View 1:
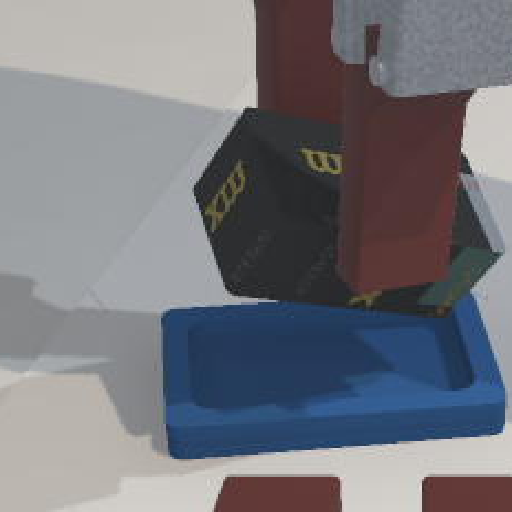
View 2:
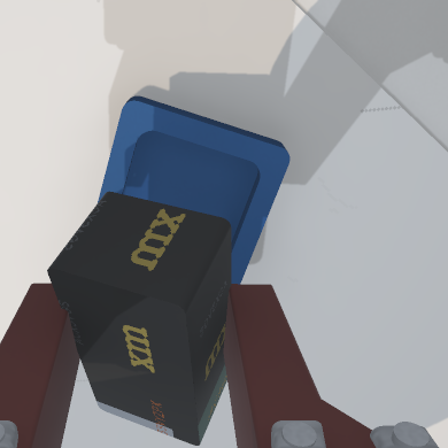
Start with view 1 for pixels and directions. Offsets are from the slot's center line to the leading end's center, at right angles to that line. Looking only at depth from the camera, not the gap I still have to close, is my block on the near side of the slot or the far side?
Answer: It's on the far side.
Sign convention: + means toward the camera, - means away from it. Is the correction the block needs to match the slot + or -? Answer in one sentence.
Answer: The correction is +.
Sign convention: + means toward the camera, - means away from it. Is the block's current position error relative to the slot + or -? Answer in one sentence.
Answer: The error is -.
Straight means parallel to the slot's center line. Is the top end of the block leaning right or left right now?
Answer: Right
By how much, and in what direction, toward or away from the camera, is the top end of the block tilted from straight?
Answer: 13° toward the camera
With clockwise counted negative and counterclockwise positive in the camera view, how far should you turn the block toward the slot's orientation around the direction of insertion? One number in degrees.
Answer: -17°
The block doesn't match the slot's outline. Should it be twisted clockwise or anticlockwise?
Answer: clockwise
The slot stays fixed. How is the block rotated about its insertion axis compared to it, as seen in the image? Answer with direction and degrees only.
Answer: counterclockwise 17 degrees
